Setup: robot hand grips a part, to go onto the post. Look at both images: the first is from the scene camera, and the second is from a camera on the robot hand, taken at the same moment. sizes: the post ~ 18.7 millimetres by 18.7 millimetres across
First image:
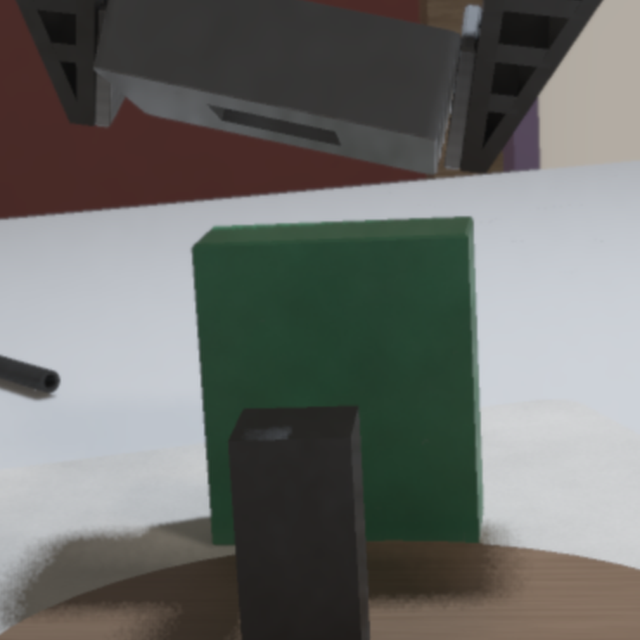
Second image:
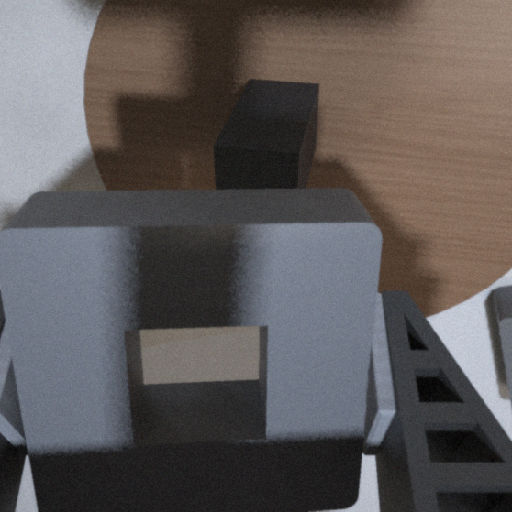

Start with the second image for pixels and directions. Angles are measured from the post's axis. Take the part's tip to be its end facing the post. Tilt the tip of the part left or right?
Right

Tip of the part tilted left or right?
Left

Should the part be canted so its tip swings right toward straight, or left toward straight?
Right

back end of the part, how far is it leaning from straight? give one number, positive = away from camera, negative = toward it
-18°

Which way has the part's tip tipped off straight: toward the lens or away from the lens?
Away from the lens, by 18°.

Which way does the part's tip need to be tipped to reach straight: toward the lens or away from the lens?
Toward the lens, by 18°.
